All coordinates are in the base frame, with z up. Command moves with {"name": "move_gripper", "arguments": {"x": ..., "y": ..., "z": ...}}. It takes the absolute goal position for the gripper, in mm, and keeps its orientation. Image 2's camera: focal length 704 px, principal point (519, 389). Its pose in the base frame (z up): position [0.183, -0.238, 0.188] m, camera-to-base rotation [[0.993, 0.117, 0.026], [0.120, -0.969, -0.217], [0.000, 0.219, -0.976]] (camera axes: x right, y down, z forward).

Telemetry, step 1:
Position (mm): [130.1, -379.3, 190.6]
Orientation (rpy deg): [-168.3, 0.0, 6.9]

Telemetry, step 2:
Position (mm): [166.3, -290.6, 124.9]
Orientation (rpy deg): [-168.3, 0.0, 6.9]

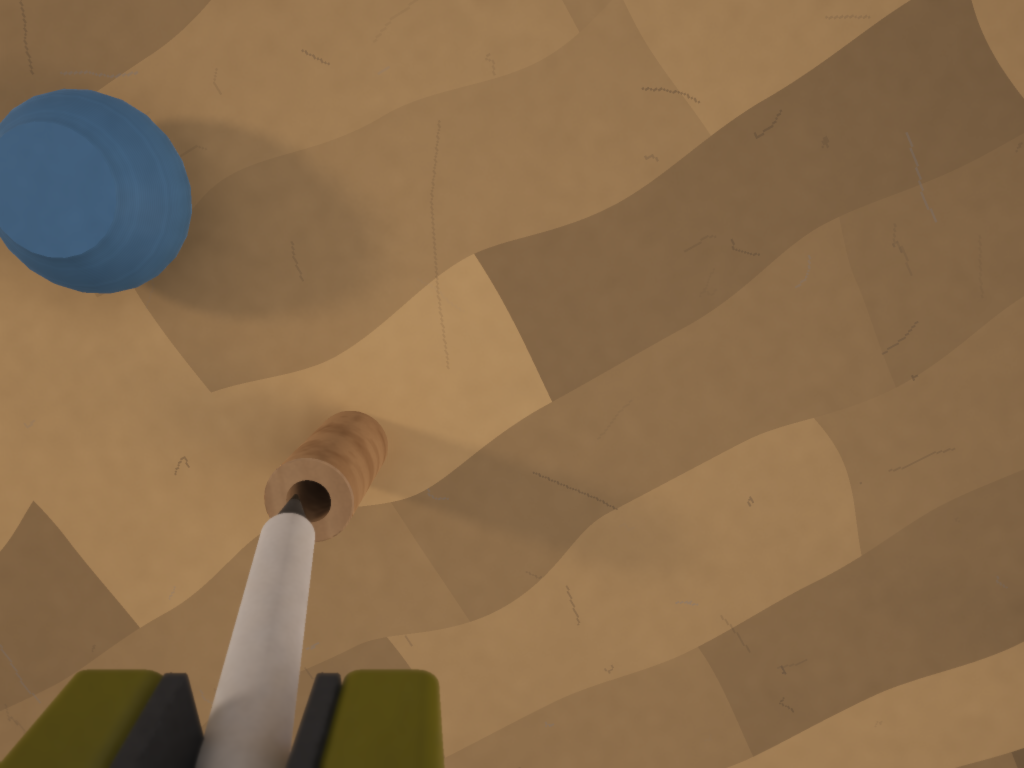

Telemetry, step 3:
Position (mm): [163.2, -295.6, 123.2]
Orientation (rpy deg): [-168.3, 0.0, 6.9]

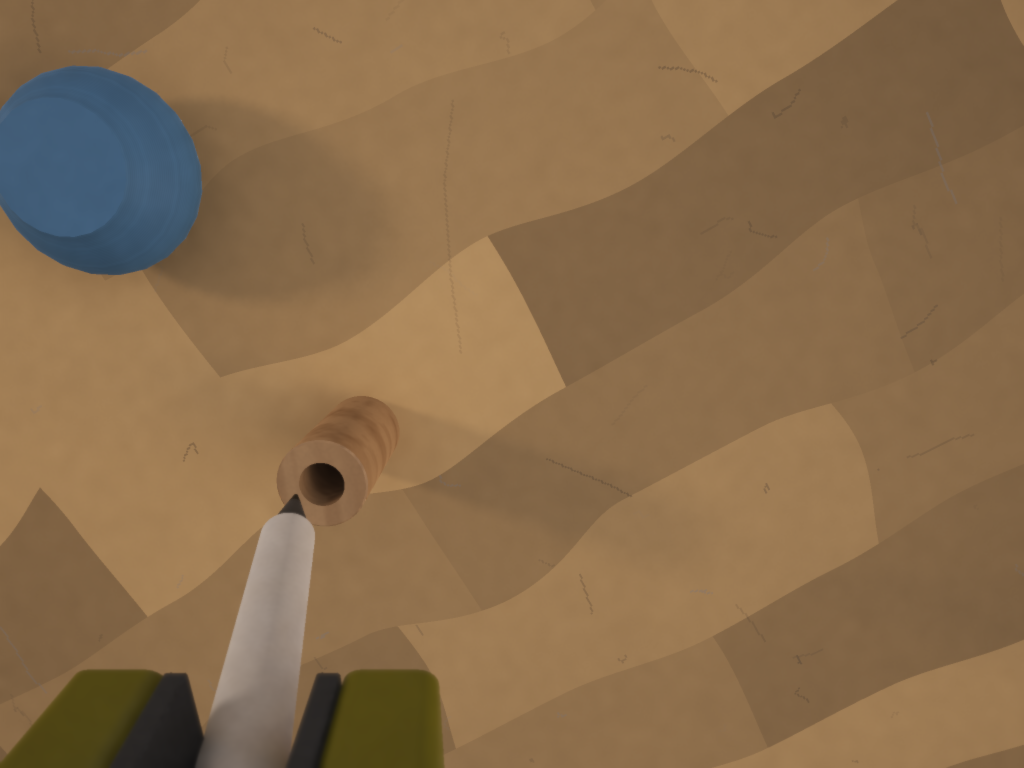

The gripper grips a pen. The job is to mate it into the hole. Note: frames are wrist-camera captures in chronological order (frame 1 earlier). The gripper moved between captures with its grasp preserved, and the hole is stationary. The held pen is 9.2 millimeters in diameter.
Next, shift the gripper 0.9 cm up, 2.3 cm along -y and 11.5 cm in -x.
{"name": "move_gripper", "arguments": {"x": 48.2, "y": -318.6, "z": 132.2}}
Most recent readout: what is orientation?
[-168.3, 0.0, 6.9]
